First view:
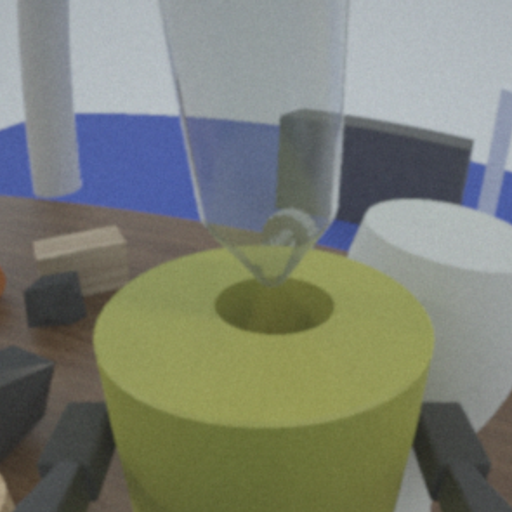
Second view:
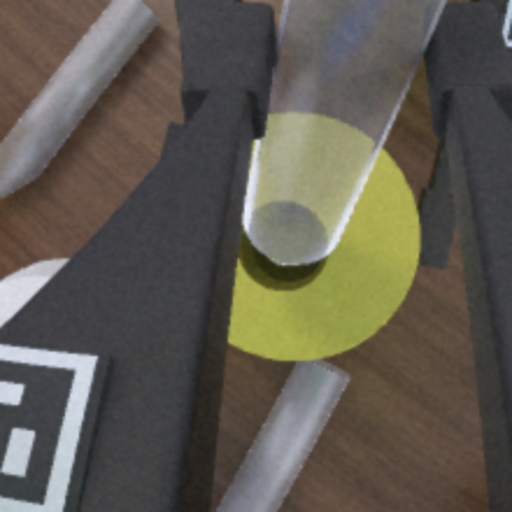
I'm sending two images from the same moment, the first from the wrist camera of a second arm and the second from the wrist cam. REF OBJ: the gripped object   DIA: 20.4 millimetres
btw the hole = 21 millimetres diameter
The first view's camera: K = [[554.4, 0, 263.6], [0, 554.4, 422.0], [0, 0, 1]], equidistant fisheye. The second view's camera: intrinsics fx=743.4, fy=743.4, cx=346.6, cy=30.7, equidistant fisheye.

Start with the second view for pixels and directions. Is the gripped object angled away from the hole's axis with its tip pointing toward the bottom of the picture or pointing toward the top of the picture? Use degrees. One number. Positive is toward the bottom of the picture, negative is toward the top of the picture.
24

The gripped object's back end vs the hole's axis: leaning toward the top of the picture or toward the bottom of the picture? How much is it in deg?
up, 24°

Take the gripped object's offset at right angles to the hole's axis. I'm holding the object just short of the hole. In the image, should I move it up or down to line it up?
up

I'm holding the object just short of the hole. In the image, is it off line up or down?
down

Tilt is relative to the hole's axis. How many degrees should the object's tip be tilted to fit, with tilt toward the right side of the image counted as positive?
9°

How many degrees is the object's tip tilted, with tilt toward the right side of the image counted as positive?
-9°

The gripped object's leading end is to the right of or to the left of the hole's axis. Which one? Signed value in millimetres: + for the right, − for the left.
0
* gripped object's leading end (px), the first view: (272, 275)
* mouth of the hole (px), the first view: (274, 302)
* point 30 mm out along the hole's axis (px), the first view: (276, 133)
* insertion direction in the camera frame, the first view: [0.00, 0.75, 0.66]
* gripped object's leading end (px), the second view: (282, 254)
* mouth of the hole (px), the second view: (283, 246)
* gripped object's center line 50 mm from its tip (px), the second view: (320, 133)
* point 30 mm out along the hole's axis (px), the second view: (277, 246)
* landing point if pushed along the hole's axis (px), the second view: (282, 254)
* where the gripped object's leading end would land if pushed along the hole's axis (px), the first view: (272, 298)
